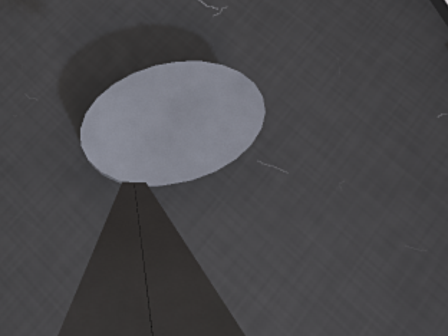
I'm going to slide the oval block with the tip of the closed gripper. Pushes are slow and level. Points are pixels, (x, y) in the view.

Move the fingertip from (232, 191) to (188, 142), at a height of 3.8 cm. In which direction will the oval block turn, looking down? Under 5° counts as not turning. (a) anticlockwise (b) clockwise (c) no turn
c
